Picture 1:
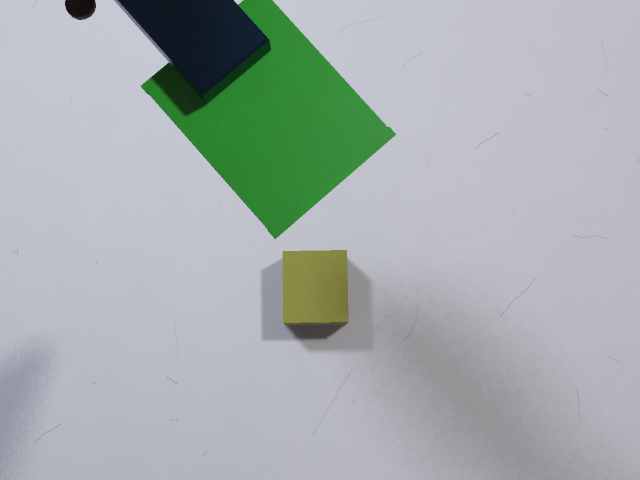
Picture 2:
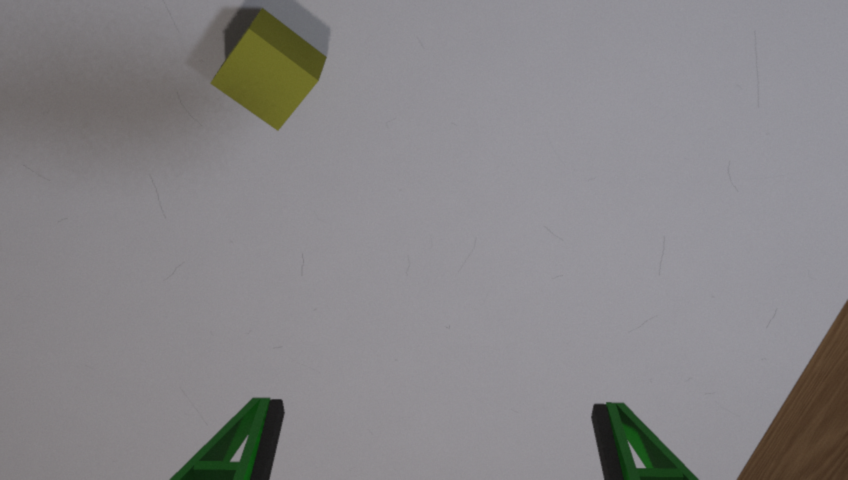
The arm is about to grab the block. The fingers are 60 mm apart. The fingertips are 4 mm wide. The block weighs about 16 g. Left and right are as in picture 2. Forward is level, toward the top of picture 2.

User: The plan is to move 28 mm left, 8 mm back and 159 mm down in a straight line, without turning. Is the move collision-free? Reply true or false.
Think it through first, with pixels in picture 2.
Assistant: Path of the gripper's tip: (437, 407) to (367, 97)
Height above the table: 172 mm to 14 mm
After 152 mm, a finger hits the block at (288, 110).
Answer: false
